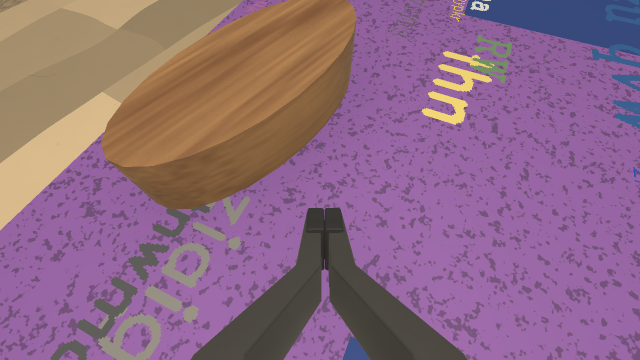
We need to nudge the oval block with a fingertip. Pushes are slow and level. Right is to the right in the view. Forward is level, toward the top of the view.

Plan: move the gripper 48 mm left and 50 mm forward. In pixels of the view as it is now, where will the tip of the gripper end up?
(221, 126)

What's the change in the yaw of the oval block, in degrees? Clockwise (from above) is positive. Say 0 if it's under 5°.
26

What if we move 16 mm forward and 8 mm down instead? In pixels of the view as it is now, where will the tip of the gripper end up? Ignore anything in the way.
(323, 198)
